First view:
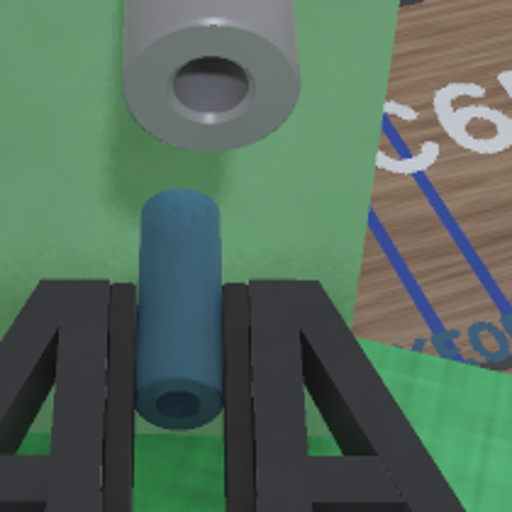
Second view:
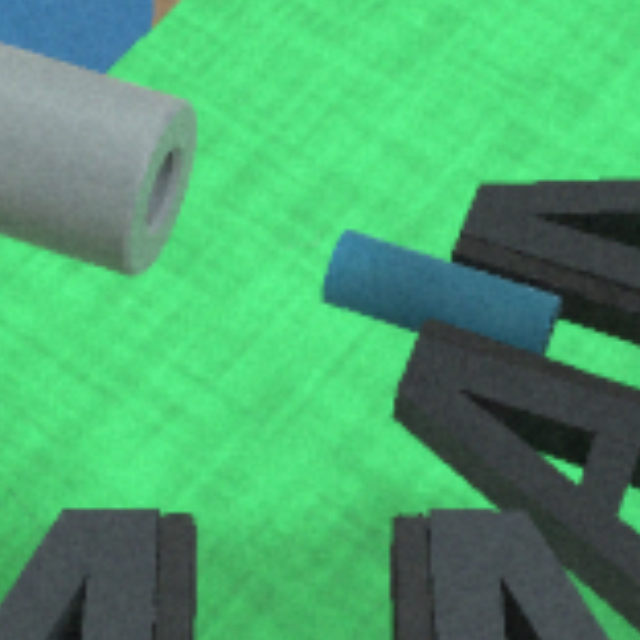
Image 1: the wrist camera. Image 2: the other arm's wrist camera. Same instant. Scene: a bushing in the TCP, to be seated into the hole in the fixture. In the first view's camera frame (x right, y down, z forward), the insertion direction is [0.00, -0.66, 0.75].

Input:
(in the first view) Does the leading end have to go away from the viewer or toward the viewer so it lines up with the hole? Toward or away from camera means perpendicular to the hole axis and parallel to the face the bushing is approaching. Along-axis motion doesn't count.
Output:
Away
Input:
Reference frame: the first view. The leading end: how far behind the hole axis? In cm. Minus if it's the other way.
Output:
-0.12
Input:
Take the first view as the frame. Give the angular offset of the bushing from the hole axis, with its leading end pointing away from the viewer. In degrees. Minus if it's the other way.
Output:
0
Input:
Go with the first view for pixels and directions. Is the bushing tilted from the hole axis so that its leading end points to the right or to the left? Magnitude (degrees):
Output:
0°
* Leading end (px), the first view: (180,216)
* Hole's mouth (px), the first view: (211,90)
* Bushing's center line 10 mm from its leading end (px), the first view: (179,317)
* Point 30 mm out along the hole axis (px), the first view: (217,374)
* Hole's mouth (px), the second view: (164,190)
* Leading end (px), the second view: (335,265)
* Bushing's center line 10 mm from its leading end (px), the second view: (455,304)
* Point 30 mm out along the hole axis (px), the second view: (516,301)
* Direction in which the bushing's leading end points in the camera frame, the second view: [-0.93, -0.30, 0.21]
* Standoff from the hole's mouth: 1.58 cm
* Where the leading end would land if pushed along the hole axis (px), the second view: (151,207)
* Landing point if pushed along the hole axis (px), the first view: (180,80)
